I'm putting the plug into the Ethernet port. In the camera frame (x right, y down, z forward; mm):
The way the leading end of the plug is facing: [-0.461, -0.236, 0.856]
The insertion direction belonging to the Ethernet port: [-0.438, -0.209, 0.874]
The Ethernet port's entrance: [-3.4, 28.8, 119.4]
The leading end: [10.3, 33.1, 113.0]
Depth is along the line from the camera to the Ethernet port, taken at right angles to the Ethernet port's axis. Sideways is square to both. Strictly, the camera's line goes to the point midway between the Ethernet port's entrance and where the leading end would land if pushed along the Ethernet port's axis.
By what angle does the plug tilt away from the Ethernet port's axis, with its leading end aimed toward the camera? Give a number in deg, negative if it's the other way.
2
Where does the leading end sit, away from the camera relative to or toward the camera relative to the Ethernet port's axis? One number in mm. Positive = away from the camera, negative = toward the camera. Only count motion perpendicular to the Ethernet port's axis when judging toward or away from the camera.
8.0
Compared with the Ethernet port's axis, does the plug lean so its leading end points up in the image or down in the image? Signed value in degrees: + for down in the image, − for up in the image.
0
